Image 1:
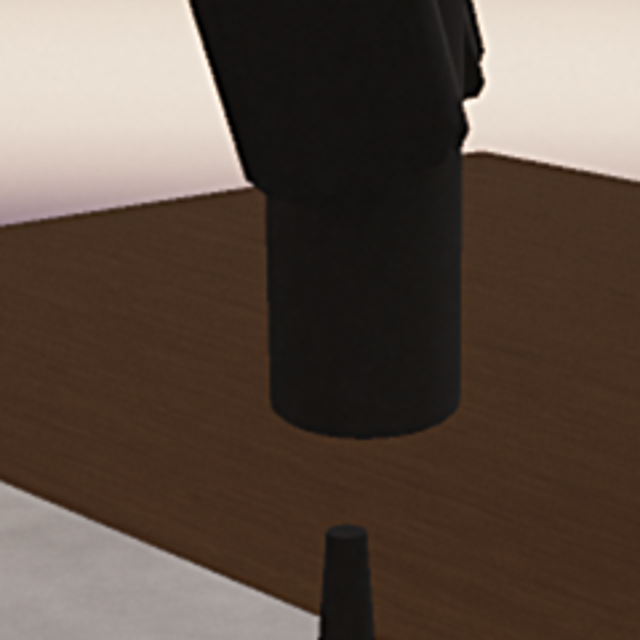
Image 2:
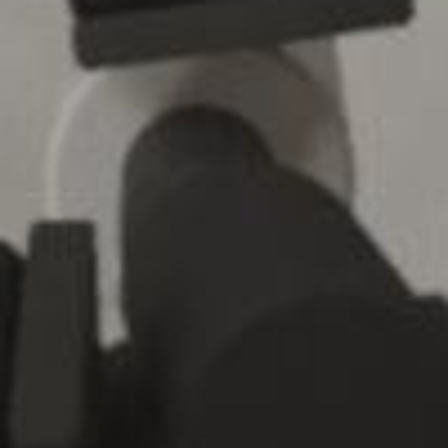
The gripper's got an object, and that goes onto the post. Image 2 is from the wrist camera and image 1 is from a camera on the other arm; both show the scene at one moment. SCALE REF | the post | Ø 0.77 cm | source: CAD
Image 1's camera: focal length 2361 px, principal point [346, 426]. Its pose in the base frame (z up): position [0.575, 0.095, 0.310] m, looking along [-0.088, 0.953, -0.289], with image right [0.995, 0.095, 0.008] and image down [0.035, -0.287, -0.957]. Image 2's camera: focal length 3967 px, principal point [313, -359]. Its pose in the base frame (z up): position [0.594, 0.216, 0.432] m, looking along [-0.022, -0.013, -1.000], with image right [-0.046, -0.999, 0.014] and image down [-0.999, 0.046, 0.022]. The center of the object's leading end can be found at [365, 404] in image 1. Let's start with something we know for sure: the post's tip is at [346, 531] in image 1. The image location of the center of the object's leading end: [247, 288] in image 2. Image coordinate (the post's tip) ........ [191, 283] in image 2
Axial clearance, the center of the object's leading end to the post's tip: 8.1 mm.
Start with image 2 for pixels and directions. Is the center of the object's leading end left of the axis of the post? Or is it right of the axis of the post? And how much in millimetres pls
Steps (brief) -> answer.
Leading end at [247, 288], post at [191, 283]
Gap along the axis ≈ 8.1 mm
Pushed straight on, it lands at [247, 251]
Its miss has a component of 56.0 px right
Scale that way ≈ 23.91 px/mm
Offset = 56.0 / 23.91 = 2.3 mm
Final answer: 2.3 mm right

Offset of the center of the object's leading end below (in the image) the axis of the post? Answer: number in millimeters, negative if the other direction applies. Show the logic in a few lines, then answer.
Leading end at [247, 288], post at [191, 283]
Gap along the axis ≈ 8.1 mm
Pushed straight on, it lands at [247, 251]
Its miss has a component of 32.0 px up in the image
Scale that way ≈ 23.78 px/mm
Offset = 32.0 / 23.78 = 1.3 mm
Final answer: -1.3

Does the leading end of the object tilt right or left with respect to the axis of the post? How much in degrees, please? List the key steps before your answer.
Leading end at [247, 288]
20 mm back along its center line: [307, 396]
If it were straight, that would be at [246, 399]
The difference has a component of 60.5 px right
At about 28.76 px/mm, that's 60.5 / 28.76 = 2.1 mm
Its rear end leans asin(2.1 / 20) = 6° that way, so its leading end points left
Final answer: 6° left

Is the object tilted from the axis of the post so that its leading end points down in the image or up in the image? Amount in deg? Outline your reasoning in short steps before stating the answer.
Leading end at [247, 288]
20 mm back along its center line: [307, 396]
If it were straight, that would be at [246, 399]
The difference has a component of 2.5 px up in the image
At about 28.59 px/mm, that's 2.5 / 28.59 = 0.1 mm
Its rear end leans asin(0.1 / 20) = 0° that way
Final answer: 0°
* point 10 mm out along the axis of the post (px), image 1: [346, 359]
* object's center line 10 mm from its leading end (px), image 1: [363, 227]
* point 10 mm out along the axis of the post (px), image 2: [187, 331]
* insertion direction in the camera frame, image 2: [-0.02, -0.03, 1.00]
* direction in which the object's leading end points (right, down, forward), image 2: [-0.12, -0.02, 0.99]
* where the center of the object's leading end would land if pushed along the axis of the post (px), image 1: [364, 546]

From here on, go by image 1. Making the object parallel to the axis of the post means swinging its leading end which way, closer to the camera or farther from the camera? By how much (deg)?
6° closer

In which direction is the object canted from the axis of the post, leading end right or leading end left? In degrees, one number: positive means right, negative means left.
1
